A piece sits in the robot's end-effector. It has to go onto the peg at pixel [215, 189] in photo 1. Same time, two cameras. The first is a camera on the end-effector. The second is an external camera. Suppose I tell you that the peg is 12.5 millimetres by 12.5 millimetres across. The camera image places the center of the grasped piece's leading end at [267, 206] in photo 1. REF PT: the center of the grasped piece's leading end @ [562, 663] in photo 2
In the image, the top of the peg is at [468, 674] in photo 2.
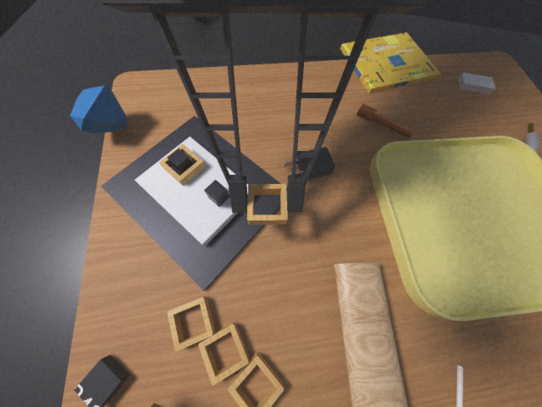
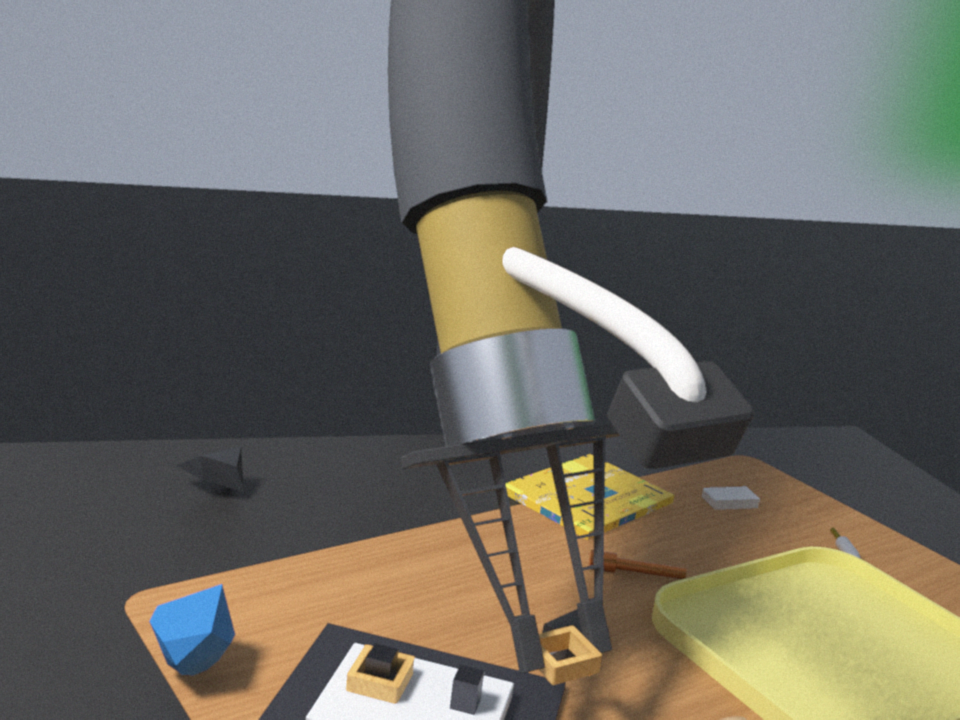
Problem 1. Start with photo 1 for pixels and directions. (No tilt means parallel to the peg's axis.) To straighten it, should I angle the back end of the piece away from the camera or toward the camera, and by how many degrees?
Toward the camera, 2 degrees

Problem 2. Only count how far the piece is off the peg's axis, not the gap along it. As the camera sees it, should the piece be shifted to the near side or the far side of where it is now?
the far side

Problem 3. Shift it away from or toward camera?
Away

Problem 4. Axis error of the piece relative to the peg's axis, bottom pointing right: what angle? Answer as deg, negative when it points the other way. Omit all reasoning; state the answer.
2
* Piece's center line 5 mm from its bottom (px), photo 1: [267, 204]
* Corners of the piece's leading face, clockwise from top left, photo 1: [249, 190], [285, 190], [286, 224], [248, 224]
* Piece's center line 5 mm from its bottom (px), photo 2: [563, 654]
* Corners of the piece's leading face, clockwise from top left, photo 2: [524, 654], [571, 642], [600, 672], [552, 685]
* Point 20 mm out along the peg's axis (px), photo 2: [473, 639]
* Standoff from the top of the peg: 9 mm
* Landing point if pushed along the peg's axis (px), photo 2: [559, 680]
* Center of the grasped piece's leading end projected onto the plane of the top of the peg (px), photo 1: [267, 211]
